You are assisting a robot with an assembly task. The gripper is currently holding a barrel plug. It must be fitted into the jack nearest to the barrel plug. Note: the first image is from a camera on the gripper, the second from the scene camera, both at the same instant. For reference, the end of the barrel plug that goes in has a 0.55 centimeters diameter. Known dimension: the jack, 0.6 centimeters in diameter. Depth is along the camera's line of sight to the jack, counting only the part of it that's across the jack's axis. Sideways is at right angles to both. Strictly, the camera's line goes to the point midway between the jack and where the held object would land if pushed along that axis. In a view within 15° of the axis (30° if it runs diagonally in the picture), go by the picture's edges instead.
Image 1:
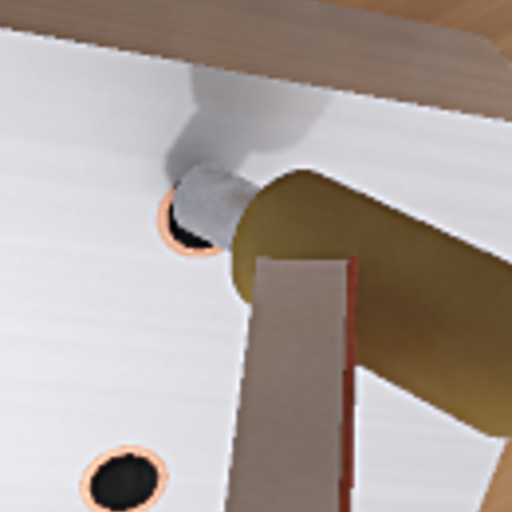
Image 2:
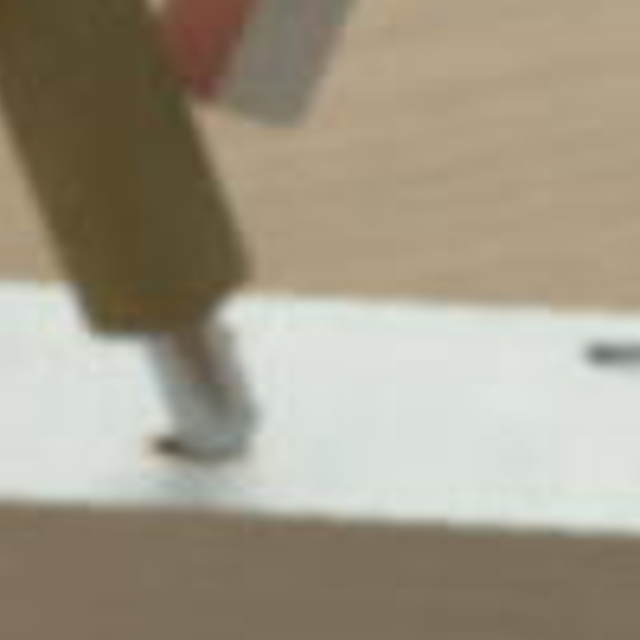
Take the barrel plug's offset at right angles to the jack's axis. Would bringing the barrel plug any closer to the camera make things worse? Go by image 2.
Yes
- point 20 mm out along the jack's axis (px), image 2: (217, 140)
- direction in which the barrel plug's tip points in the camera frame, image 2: [0.39, 0.83, 0.39]

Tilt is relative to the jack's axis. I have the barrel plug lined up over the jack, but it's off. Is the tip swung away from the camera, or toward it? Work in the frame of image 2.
Away from the camera.

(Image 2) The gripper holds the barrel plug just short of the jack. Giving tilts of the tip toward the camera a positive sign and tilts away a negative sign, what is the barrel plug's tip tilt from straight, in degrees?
-11.0°
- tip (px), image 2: (226, 443)
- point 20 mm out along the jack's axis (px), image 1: (273, 346)
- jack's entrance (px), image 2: (197, 448)
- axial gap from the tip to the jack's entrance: 1 mm

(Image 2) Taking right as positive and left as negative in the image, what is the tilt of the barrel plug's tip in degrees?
22.5°

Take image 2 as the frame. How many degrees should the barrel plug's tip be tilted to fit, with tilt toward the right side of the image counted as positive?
-22.5°
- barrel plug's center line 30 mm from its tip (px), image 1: (473, 335)
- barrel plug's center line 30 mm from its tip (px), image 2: (63, 31)
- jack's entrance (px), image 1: (203, 215)
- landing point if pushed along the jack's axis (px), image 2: (225, 460)
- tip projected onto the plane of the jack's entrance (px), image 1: (190, 187)
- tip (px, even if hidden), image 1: (194, 193)
